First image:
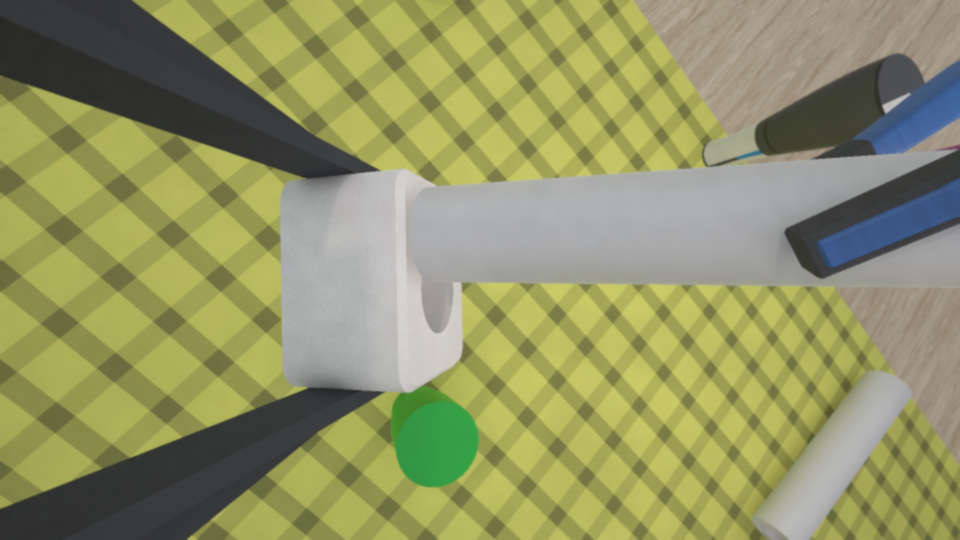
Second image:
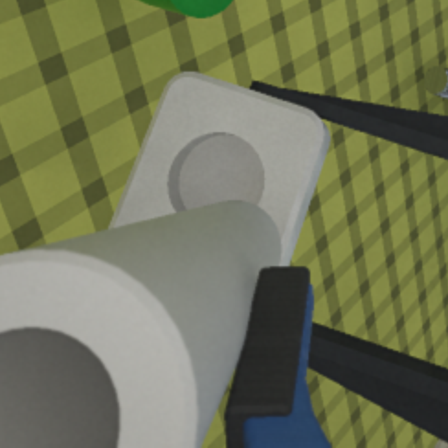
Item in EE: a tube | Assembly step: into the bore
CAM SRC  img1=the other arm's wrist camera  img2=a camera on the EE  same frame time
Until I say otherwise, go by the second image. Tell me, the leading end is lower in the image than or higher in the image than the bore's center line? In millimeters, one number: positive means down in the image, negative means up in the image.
+17.0
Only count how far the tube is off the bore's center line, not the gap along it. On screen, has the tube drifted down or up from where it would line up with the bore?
Down
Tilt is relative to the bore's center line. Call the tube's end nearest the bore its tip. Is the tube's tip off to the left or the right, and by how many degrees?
The left, 4°
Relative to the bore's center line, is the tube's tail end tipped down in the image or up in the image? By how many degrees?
0°
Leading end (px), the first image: (432, 235)
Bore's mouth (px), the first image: (438, 289)
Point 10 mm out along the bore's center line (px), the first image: (472, 288)
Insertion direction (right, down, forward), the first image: [-0.96, 0.03, 0.27]
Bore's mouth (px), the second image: (216, 181)
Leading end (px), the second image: (231, 251)
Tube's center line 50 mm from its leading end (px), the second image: (199, 278)
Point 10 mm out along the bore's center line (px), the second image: (207, 181)
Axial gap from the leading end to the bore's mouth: 2.5 mm
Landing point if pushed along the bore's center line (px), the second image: (233, 249)
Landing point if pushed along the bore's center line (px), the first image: (423, 235)
